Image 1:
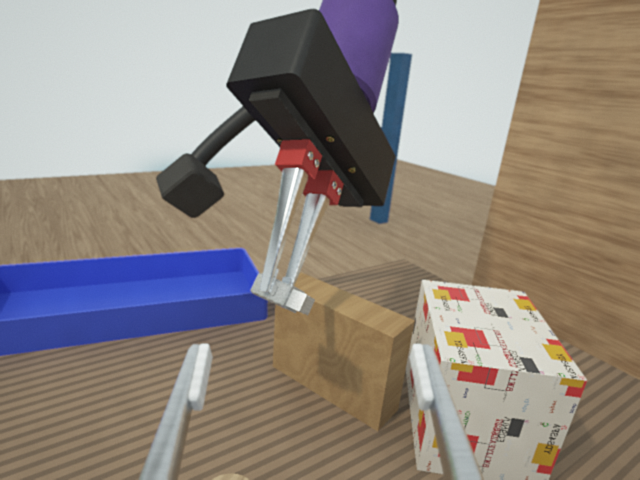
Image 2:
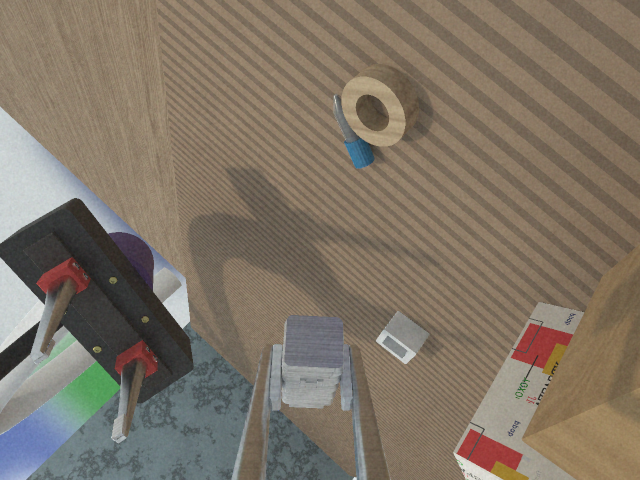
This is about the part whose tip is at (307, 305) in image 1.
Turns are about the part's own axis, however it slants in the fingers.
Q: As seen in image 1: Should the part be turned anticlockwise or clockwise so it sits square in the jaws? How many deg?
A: Clockwise, 2°
